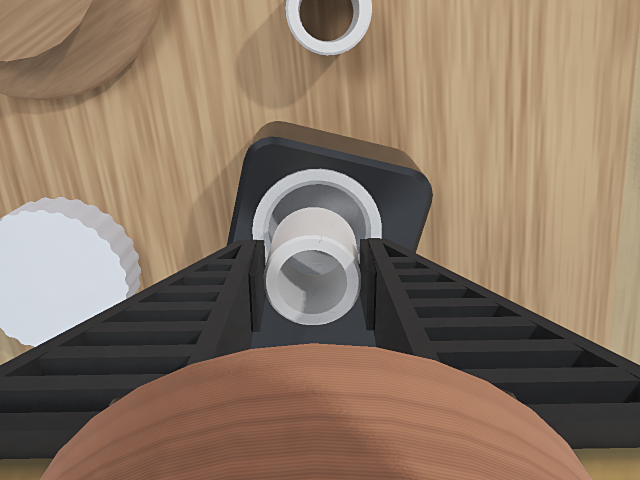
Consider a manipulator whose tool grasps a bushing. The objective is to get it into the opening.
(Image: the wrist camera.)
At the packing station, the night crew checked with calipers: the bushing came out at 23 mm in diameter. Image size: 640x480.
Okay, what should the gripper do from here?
It's lined up and straight, so slide it straight in.
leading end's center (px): (314, 247)
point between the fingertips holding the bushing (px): (312, 265)
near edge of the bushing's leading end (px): (312, 207)
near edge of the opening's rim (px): (316, 185)
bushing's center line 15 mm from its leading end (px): (312, 268)
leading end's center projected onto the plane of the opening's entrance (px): (313, 236)
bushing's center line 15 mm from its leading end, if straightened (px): (314, 269)
